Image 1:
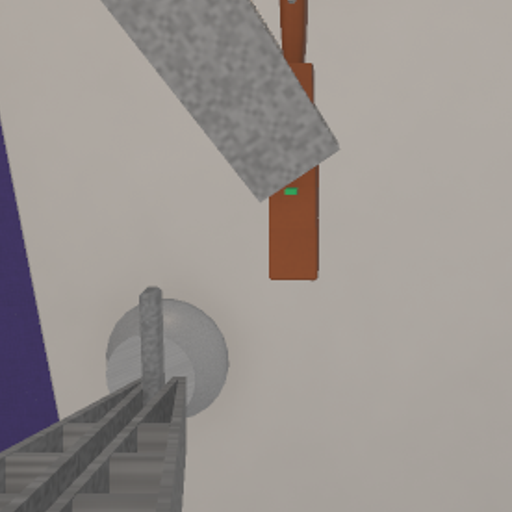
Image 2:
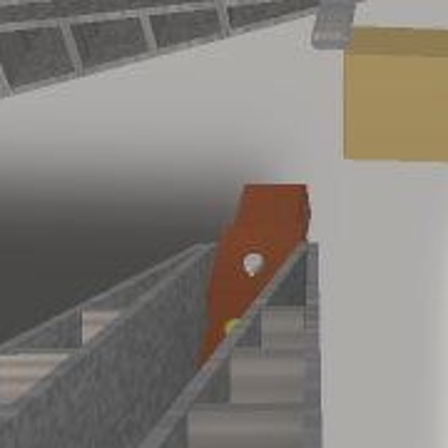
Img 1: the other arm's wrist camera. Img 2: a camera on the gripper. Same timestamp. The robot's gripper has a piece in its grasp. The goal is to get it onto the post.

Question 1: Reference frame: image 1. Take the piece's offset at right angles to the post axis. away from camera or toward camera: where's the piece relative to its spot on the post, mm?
toward camera, 15.4 mm
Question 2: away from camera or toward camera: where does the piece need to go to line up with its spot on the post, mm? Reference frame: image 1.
away from camera, 15.4 mm
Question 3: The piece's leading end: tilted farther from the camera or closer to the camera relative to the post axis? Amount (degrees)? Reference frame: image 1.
0°
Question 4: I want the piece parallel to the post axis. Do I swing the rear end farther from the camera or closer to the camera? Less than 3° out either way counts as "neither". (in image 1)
neither
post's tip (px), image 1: x=150, y=289
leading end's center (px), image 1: x=295, y=273
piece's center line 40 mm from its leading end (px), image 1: x=294, y=32
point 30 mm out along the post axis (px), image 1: x=145, y=129
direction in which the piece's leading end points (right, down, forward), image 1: [0.00, 0.99, 0.12]
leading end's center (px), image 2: x=278, y=199
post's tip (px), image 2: x=329, y=44
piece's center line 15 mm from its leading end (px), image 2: x=260, y=273
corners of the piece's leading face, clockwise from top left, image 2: x=243, y=182, x=306, y=182, x=311, y=215, x=250, y=215
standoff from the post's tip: 5.9 mm
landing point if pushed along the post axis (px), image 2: x=284, y=173
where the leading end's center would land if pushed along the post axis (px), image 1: x=295, y=306
